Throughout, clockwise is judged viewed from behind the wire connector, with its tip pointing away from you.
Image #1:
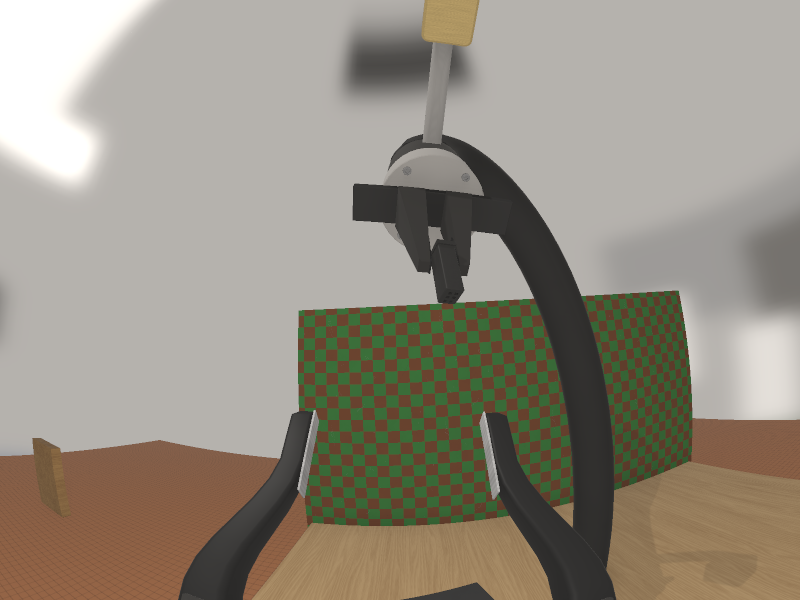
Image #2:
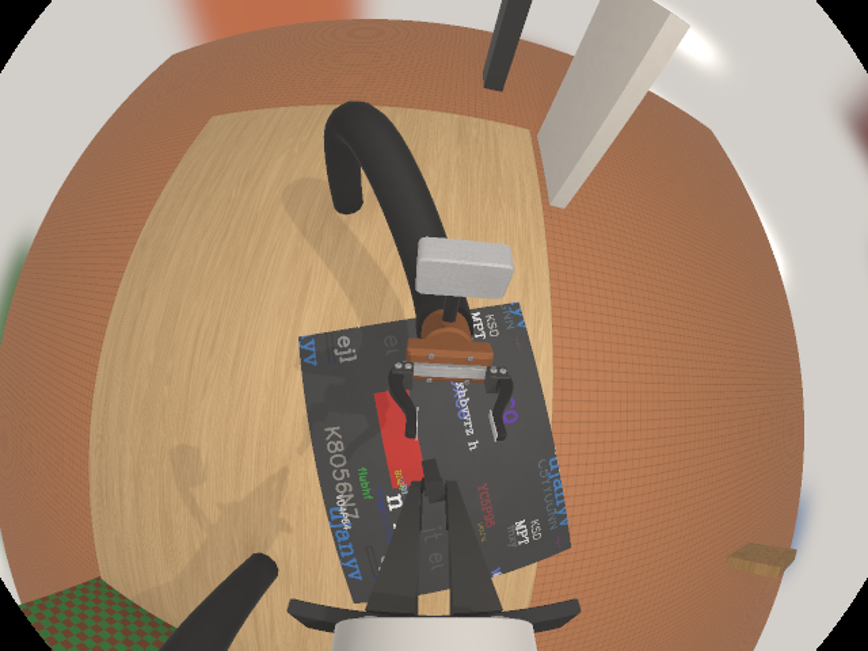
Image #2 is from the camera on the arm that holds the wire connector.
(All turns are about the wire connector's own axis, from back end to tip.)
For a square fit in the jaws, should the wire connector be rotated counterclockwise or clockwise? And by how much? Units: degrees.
Clockwise, 11°
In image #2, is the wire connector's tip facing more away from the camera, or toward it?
Away
